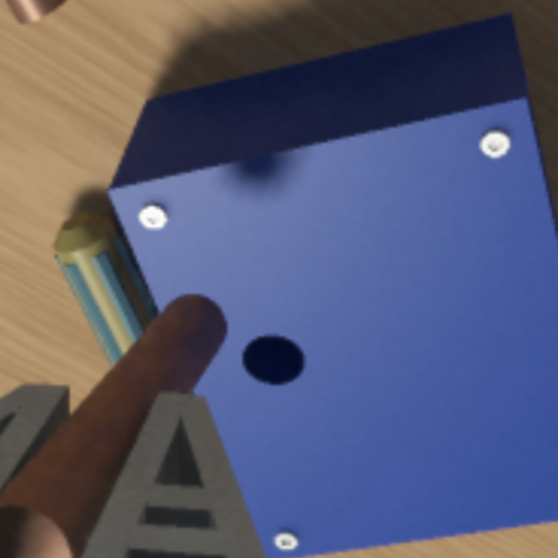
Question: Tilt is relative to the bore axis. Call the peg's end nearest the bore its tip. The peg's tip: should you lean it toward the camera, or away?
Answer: toward
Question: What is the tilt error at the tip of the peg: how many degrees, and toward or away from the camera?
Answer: 19° away from the camera
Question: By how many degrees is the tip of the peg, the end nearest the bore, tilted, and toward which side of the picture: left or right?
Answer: 7° to the right
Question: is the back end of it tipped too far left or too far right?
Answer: left
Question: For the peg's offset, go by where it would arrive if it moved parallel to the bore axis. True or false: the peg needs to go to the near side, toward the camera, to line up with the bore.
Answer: False
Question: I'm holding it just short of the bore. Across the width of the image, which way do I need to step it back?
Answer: To the right.
